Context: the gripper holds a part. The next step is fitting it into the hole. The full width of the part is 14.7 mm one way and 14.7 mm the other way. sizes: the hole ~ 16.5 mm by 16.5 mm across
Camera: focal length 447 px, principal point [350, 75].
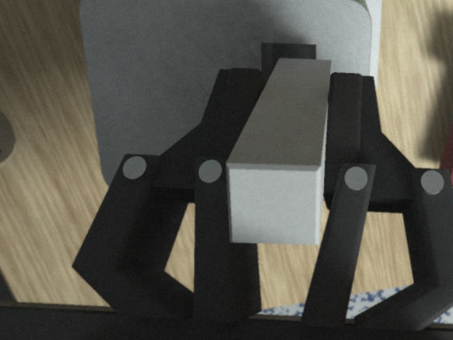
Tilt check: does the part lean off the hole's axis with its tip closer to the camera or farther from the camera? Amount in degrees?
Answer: Closer, 0.3°
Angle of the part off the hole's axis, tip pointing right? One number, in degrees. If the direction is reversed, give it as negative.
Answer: +0.3
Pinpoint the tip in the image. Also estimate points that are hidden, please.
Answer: [305, 82]
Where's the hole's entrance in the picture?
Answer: [288, 69]
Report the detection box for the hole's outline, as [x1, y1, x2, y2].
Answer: [260, 42, 316, 96]
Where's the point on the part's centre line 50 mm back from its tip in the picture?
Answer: [282, 171]
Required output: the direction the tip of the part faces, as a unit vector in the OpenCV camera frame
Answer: [-0.01, -0.31, 0.95]
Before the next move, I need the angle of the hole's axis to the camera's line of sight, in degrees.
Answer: 18.3°
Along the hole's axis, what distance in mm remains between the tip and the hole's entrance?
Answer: 7 mm
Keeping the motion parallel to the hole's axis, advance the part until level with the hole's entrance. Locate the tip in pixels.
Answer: [307, 75]
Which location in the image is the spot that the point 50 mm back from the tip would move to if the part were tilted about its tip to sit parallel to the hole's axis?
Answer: [284, 170]
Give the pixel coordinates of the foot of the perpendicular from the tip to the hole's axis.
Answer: [285, 77]
